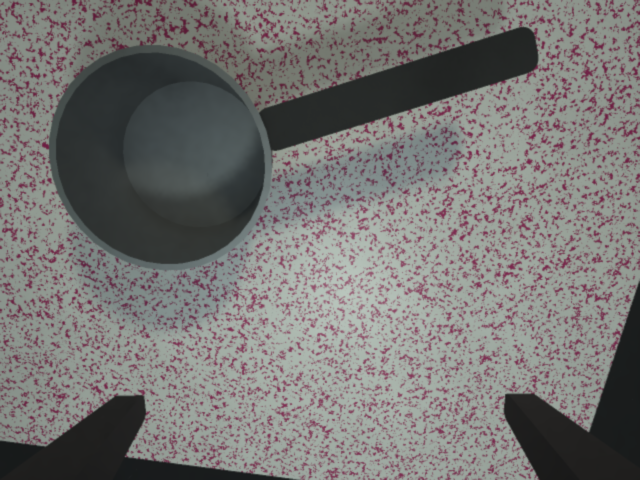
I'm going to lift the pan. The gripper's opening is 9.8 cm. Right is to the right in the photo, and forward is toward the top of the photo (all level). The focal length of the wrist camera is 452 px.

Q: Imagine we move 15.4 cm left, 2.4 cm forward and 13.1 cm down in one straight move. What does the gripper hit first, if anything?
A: Nothing

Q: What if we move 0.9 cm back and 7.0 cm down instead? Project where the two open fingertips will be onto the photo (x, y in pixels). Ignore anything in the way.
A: [209, 327] and [438, 326]
